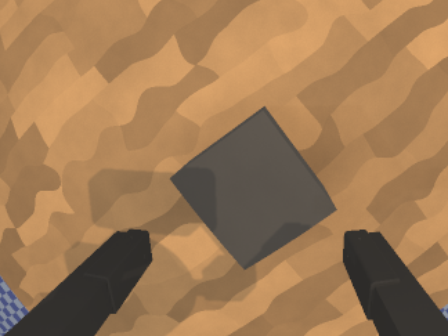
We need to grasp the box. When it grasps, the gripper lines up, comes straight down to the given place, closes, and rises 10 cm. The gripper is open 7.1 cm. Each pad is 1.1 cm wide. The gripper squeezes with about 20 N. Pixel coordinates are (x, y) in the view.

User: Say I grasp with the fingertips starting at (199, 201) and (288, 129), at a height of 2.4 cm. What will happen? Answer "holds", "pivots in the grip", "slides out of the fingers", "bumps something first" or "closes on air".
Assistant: holds
